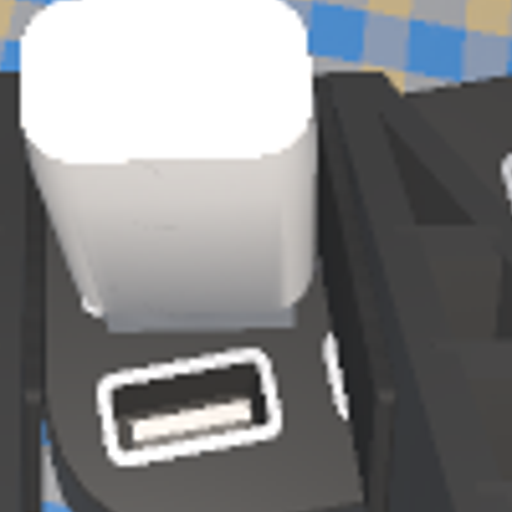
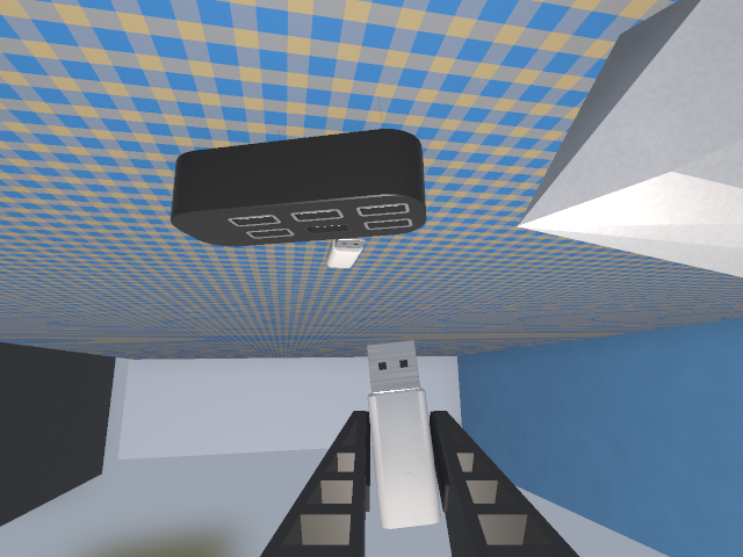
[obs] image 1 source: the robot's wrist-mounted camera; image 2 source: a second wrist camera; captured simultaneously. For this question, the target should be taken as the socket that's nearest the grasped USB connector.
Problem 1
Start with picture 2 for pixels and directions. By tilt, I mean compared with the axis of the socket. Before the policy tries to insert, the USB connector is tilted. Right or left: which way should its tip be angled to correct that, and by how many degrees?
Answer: Right, 5 degrees
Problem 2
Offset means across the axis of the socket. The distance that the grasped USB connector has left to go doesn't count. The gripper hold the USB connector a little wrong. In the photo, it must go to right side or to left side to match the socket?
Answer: Left side
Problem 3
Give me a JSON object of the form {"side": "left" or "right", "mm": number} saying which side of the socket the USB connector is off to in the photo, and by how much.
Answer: {"side": "right", "mm": 1}
